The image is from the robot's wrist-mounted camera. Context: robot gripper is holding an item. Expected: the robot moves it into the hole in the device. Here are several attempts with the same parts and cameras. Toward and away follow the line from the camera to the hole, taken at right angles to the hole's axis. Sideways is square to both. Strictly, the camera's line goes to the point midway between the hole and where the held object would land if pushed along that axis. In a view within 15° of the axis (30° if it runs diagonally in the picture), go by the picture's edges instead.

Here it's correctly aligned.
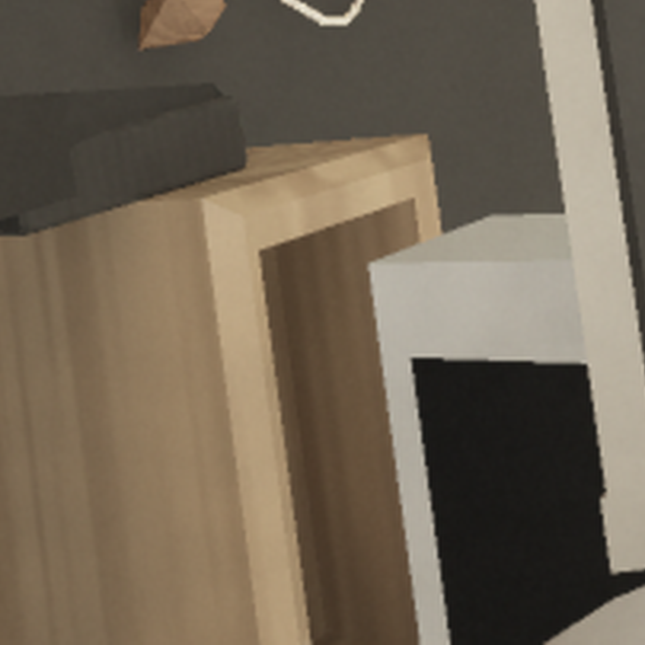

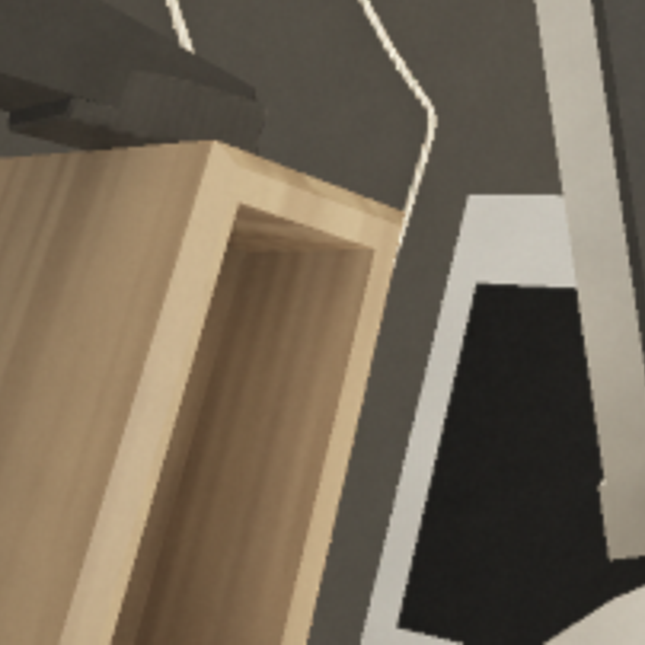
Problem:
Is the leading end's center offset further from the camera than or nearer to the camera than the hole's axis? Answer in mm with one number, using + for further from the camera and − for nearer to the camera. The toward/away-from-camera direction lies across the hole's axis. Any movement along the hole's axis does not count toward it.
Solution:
+3
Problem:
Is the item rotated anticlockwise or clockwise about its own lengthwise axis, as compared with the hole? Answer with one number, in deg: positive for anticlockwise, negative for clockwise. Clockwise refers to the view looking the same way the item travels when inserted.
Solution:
0
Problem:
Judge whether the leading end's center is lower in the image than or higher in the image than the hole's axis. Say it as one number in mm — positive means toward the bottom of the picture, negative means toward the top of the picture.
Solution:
-3
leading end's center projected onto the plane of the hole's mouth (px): (275,436)
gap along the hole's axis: 27 mm

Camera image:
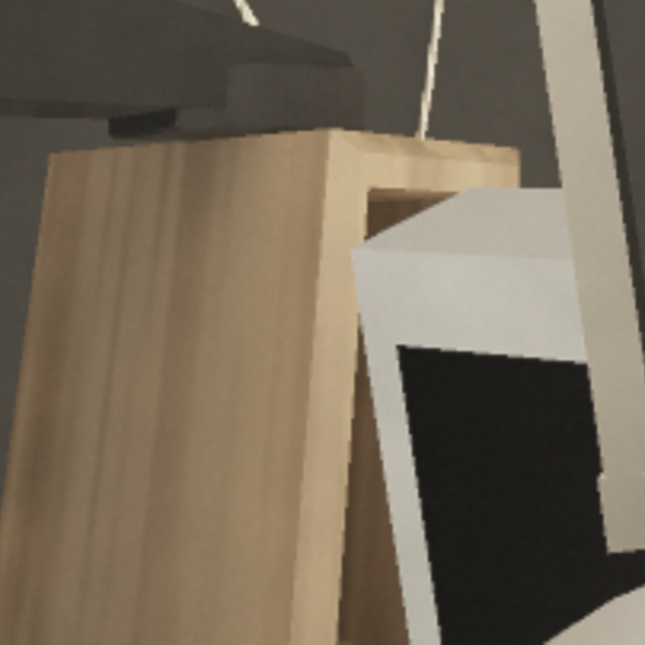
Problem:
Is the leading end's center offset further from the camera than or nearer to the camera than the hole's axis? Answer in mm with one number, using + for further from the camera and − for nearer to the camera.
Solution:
-11
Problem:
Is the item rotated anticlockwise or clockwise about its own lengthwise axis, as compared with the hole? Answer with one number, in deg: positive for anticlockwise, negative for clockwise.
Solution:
+21
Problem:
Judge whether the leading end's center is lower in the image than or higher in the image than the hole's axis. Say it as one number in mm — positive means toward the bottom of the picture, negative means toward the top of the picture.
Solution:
+2
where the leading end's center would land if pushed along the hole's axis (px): (345,442)
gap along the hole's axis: 13 mm
